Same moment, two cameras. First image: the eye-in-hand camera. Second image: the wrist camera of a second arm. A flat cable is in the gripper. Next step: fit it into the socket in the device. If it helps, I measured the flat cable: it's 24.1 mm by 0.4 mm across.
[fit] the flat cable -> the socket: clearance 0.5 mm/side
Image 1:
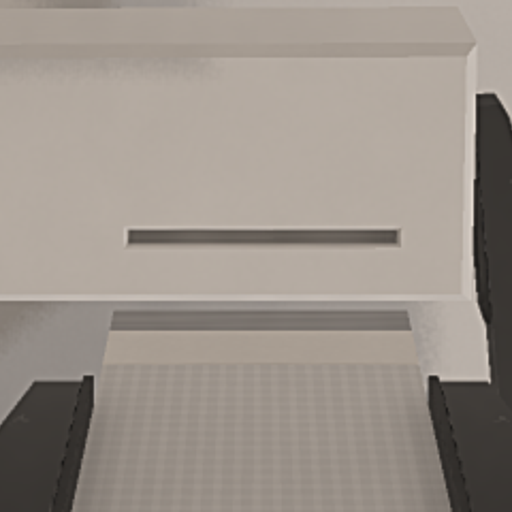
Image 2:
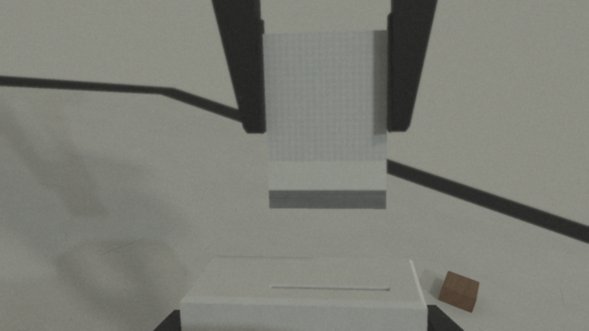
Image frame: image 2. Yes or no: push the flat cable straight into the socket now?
Yes. It's lined up and straight, so slide it straight in.
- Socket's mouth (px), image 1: (262, 237)
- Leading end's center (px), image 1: (260, 312)
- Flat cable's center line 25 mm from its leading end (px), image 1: (261, 464)
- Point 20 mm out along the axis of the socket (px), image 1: (262, 326)
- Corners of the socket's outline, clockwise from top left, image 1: (126, 230), (398, 230), (398, 244), (126, 245)
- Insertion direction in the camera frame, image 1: [0.02, -0.20, 0.98]
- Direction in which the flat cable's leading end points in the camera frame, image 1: [0.02, -0.21, 0.98]
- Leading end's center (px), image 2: (327, 208)
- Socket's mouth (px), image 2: (329, 287)
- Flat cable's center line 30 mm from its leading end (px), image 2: (324, 60)
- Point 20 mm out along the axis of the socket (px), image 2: (327, 196)
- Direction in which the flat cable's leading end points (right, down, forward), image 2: [0.03, 0.98, 0.20]
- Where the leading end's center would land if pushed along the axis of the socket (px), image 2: (328, 287)
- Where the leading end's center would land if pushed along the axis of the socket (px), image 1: (260, 236)
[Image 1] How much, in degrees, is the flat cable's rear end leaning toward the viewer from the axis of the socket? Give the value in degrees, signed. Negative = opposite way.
0
